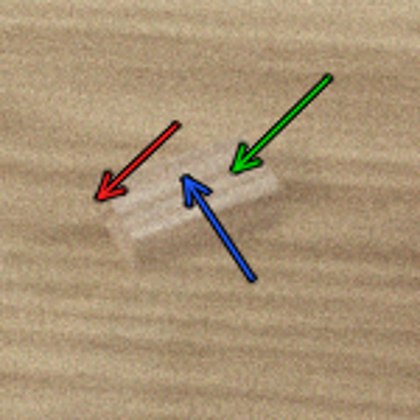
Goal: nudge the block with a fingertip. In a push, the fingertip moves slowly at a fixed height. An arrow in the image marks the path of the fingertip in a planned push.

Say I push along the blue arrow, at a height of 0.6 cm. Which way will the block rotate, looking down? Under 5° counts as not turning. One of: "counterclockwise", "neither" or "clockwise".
counterclockwise
